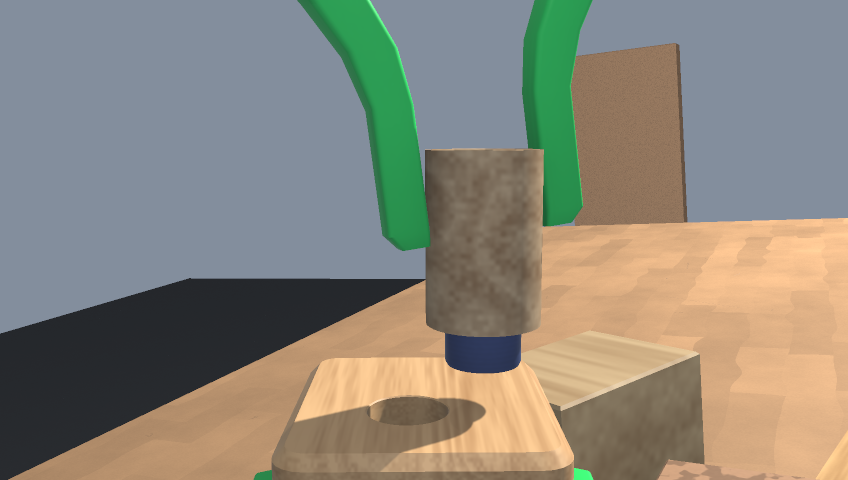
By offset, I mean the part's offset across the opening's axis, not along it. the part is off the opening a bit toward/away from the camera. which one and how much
away, 2.9 mm

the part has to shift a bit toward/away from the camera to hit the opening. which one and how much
toward, 2.9 mm

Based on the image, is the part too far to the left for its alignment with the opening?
No

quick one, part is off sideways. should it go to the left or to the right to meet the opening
to the left

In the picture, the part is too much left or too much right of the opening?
Too much right
